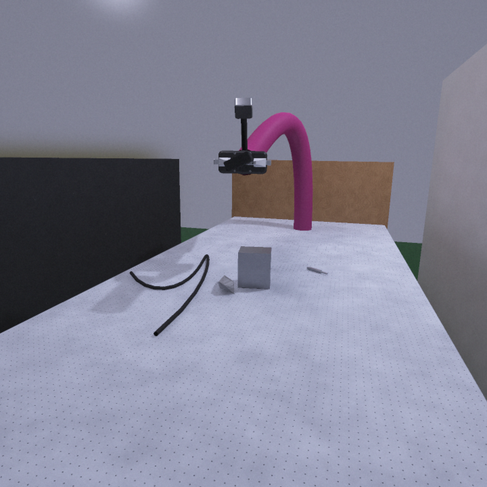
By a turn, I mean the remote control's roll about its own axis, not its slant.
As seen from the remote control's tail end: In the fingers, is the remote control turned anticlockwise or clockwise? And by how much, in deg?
25.5° clockwise
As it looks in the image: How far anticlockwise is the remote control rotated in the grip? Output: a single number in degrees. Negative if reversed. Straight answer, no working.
25.5
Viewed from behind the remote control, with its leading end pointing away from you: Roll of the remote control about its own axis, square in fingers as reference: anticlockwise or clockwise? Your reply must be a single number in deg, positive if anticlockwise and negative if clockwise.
-25.5
